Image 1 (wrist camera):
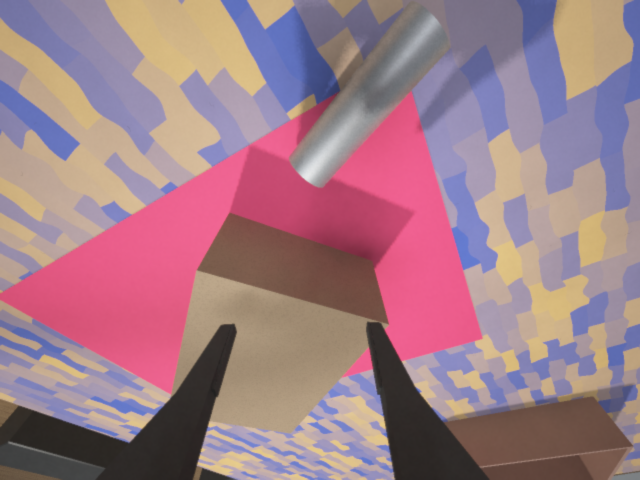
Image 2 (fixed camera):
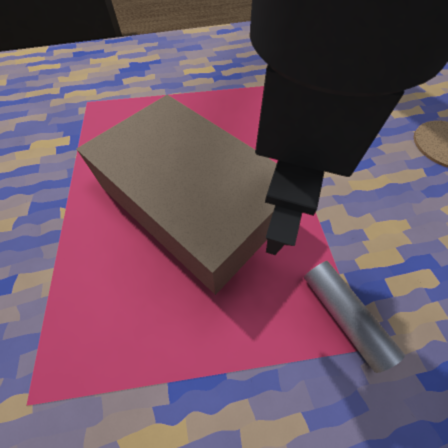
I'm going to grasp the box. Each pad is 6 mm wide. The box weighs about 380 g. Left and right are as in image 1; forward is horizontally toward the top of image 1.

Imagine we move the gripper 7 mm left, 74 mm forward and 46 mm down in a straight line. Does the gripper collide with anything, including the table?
No
